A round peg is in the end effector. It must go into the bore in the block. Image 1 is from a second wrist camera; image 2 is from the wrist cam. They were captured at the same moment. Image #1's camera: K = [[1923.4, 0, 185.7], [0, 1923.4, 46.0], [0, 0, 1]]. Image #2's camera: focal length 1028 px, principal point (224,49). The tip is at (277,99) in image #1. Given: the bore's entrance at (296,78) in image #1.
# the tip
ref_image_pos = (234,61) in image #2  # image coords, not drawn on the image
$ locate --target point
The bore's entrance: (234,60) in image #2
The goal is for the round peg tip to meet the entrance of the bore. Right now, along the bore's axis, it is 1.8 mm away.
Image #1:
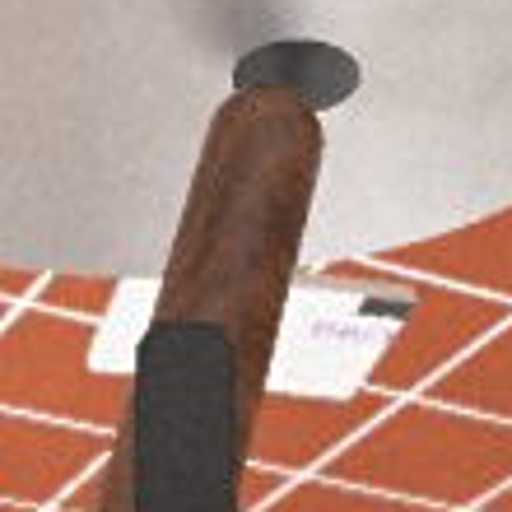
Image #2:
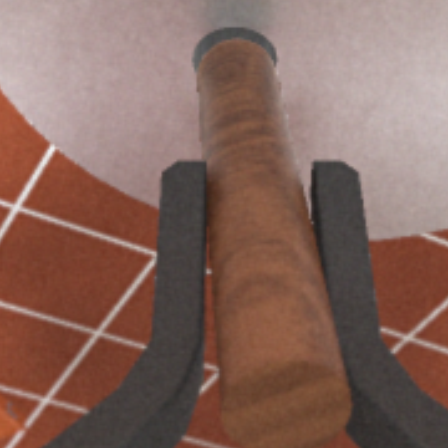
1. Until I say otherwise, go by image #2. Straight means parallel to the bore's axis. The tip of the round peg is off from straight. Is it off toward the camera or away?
away

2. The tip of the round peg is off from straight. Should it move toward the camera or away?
toward

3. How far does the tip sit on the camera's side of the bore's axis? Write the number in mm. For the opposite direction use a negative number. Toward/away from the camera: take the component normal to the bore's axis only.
1.4

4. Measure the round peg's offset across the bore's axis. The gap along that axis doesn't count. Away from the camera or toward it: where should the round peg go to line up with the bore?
Away from it

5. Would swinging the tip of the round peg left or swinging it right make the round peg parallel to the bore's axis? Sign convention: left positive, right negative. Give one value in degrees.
-4
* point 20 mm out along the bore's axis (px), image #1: (306,325)
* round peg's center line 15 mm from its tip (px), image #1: (229,271)
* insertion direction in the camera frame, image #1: [0.00, -0.80, 0.60]
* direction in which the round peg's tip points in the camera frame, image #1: [0.24, -0.74, 0.63]
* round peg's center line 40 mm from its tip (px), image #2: (272,312)
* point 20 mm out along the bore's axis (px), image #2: (236,198)
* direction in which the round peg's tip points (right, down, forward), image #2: [-0.06, -0.44, 0.90]
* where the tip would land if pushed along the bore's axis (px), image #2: (234,50)
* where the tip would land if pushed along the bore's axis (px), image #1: (276,78)
